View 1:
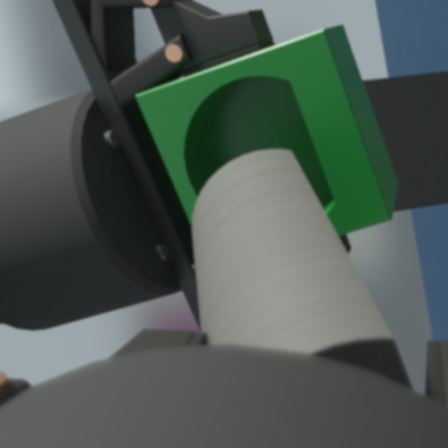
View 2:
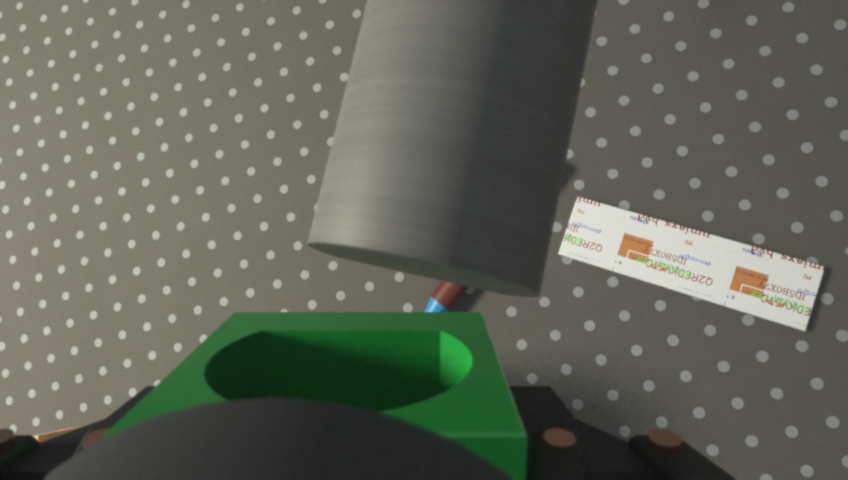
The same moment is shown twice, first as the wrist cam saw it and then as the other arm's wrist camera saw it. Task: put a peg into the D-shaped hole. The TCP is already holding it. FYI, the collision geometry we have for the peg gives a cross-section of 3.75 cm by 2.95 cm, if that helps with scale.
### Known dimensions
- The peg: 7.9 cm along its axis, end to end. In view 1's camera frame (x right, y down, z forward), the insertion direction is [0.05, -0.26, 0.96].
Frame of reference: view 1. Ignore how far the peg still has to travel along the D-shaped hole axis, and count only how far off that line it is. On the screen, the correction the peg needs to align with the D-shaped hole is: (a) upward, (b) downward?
(a) upward
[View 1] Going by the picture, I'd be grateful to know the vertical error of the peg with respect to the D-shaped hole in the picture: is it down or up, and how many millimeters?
Down, 12.5 mm
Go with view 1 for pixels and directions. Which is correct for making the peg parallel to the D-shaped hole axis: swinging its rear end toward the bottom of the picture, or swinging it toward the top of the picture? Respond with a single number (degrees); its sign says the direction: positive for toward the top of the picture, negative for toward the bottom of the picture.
6
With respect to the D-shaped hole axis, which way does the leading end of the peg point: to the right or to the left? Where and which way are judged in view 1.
Left
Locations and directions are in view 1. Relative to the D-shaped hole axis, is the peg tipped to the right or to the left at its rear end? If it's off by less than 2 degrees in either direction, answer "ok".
Right
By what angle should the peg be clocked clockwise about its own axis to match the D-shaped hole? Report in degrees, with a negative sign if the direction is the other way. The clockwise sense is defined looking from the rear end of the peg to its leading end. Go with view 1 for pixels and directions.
0
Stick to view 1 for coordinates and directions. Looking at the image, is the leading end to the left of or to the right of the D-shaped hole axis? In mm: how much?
Right, 4.5 mm
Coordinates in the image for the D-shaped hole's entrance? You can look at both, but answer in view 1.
[265, 158]
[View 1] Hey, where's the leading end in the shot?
[272, 222]
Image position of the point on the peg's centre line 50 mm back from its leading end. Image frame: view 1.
[313, 336]
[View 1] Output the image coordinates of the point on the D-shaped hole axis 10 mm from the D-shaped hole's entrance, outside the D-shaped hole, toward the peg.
[255, 168]
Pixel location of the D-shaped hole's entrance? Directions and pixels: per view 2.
[341, 356]
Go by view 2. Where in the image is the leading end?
[422, 271]
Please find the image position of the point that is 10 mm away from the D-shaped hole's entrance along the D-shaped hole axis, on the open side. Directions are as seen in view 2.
[340, 297]
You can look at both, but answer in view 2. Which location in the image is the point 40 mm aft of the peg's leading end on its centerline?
[473, 40]
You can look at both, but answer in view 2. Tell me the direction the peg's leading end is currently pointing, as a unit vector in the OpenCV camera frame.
[-0.22, 0.97, -0.12]
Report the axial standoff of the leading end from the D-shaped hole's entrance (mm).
14.3 mm
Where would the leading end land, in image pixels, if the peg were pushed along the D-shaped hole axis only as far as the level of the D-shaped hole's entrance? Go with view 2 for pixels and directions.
[422, 356]
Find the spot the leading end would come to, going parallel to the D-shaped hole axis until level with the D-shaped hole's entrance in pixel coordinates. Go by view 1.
[284, 205]
